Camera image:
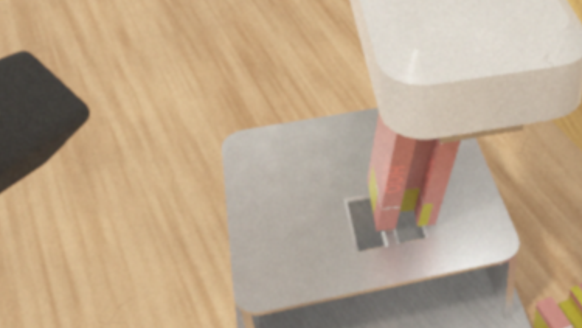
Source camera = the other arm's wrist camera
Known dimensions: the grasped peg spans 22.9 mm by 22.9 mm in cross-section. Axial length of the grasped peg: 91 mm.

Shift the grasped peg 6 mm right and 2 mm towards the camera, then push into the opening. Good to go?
No. That move goes the wrong way. Swing the grasped peg's rear end 8° left and 10° away from the camera, pivoting on its tip. Shift the grasped peg 6 mm left and 2 mm towards the camera. Then guide it straight in.

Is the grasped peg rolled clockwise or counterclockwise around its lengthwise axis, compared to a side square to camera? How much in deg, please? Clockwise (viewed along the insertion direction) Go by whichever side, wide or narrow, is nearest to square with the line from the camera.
counterclockwise, 22°

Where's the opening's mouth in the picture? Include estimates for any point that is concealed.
(385, 217)

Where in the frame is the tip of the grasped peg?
(400, 202)

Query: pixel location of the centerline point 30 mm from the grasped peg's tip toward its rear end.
(411, 157)

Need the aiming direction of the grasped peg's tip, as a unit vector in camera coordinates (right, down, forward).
[-0.17, 0.66, 0.74]

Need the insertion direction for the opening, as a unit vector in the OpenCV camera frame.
[-0.01, 0.77, 0.63]

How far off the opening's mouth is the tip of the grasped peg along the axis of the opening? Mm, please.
6 mm

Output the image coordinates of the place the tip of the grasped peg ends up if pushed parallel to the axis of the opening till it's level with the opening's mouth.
(401, 213)

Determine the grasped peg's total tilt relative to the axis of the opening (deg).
13°
